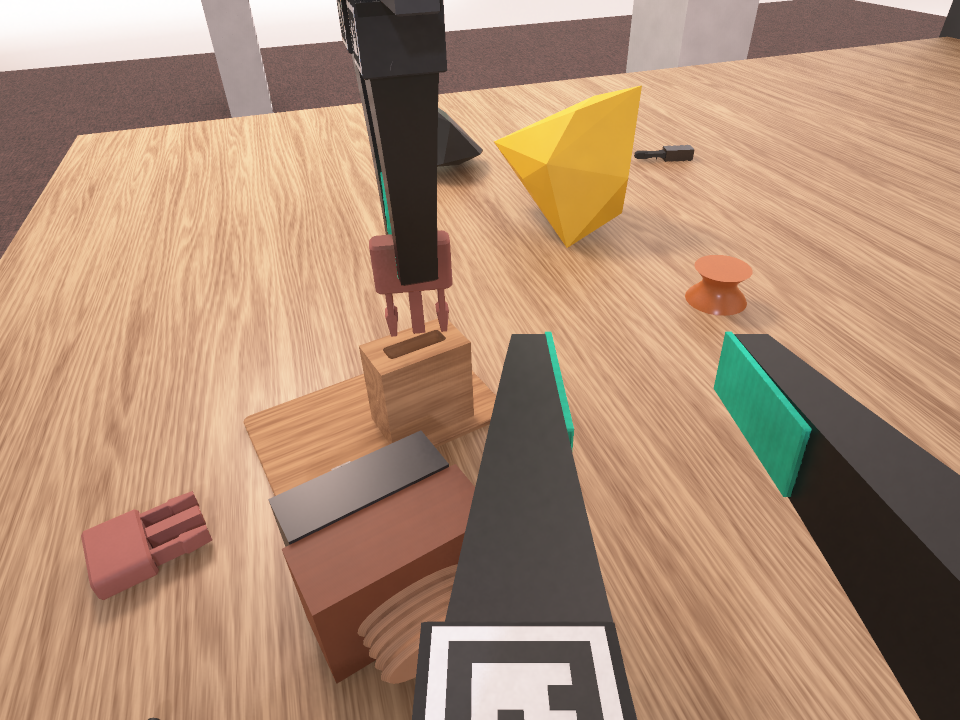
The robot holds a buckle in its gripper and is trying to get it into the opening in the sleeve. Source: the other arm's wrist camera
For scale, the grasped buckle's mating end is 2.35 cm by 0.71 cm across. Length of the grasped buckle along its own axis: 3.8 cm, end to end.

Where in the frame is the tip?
[418, 328]

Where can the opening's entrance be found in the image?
[414, 344]

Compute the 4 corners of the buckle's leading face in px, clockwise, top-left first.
[390, 326], [445, 320], [447, 331], [391, 336]

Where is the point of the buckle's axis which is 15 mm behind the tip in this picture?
[415, 294]

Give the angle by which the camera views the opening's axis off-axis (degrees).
54°

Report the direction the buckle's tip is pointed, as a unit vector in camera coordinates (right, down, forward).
[0.03, 0.79, 0.61]

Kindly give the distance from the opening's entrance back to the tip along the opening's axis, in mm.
11 mm

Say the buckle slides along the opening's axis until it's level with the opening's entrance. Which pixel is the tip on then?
[421, 352]

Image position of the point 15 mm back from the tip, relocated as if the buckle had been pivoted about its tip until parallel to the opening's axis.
[415, 294]

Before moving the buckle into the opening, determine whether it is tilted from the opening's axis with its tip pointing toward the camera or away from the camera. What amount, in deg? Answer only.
0°

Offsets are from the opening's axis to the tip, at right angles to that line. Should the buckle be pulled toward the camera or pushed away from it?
pushed

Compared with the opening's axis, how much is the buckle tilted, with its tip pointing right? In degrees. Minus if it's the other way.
0

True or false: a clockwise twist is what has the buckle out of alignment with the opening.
True

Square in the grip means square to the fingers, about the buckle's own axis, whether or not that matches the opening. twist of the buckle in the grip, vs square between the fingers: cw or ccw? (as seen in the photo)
cw

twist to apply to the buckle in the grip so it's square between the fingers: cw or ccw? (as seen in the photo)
ccw
